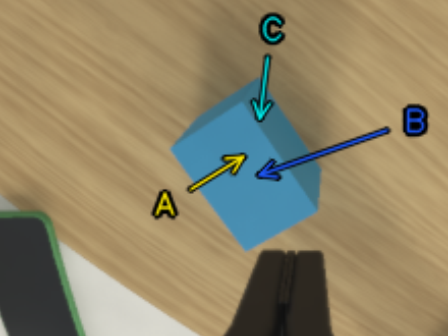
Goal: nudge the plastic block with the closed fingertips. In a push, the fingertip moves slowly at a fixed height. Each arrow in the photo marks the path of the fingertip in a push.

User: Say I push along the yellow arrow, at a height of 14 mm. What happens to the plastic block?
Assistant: It slides along with almost no turn.
